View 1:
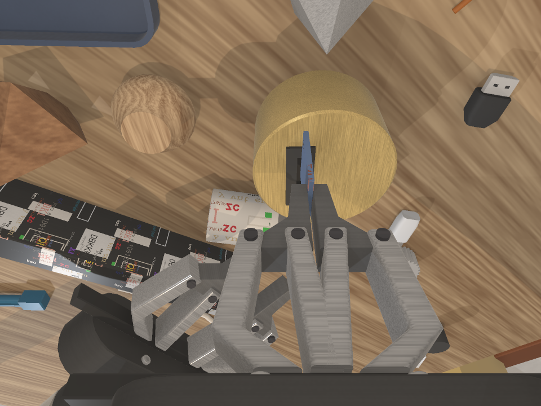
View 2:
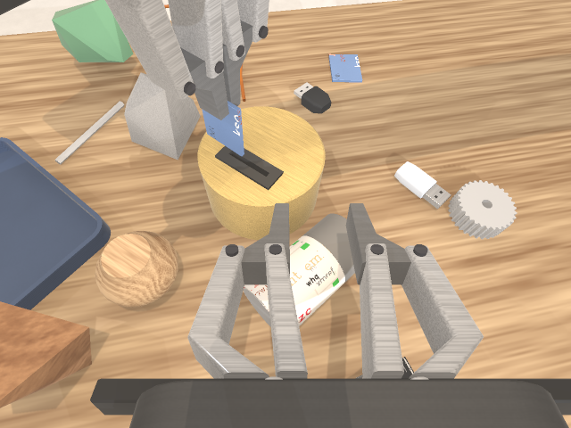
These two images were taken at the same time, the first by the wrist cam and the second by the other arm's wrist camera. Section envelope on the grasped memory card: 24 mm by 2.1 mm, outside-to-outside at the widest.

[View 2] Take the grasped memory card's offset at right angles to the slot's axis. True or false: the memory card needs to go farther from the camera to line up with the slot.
False
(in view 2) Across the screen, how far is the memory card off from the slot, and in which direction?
11 mm to the left
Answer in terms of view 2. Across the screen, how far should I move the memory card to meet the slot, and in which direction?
11 mm to the right
